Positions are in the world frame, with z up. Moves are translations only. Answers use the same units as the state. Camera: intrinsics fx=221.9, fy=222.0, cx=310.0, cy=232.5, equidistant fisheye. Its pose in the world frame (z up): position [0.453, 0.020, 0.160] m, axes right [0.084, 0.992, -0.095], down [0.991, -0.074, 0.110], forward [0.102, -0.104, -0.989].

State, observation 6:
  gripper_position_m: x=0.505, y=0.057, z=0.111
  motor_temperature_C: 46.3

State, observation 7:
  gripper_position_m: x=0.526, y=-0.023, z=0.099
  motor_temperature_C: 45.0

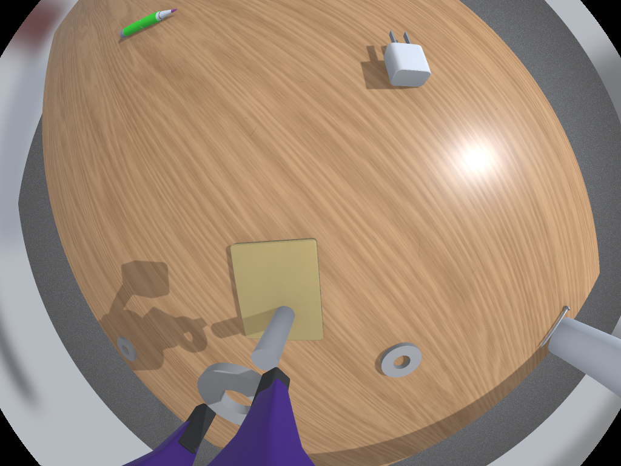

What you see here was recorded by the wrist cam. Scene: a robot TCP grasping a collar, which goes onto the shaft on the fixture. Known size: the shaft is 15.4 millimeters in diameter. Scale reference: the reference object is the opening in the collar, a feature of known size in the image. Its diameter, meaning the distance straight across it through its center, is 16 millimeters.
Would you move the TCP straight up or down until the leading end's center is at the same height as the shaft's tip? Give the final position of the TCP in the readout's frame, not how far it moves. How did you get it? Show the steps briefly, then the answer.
Now at x=0.526, y=-0.023, z=0.099
Move by x=0.000, y=0.000, z=-0.030
x: 0.526 + 0.000 = 0.526
y: -0.023 + 0.000 = -0.023
z: 0.099 - 0.030 = 0.069
Final answer: x=0.526, y=-0.023, z=0.069
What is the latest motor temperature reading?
45.0 C
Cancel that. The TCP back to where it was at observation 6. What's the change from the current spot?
x=-0.021, y=0.080, z=0.012
